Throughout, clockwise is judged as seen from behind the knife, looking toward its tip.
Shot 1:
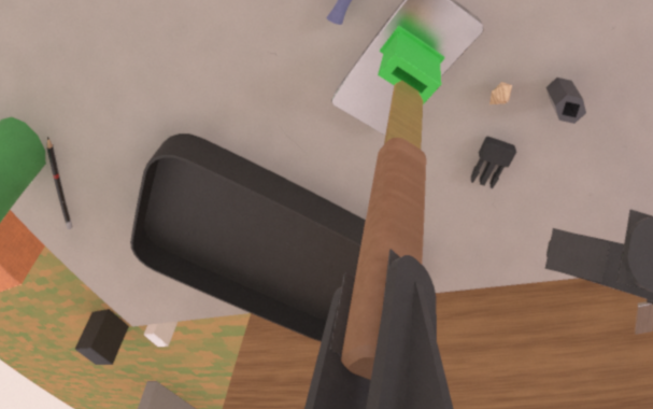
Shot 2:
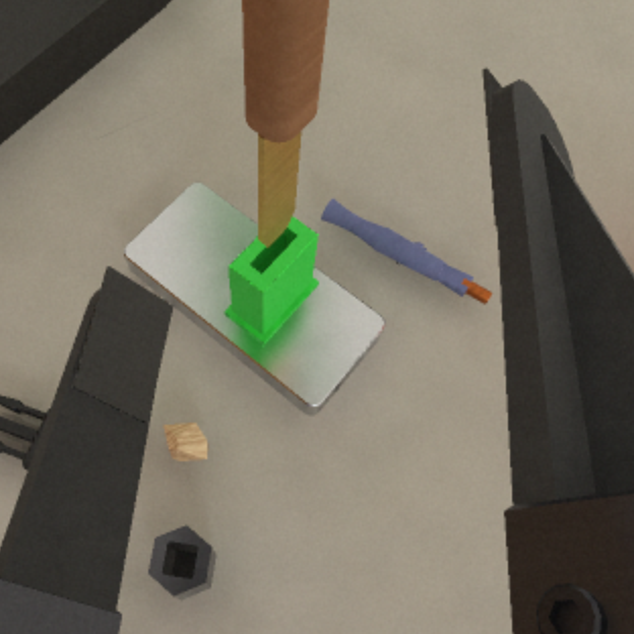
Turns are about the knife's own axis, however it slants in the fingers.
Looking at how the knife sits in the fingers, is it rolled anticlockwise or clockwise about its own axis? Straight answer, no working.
Anticlockwise
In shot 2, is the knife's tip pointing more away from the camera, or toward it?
Away
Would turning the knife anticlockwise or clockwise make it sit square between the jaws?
Clockwise
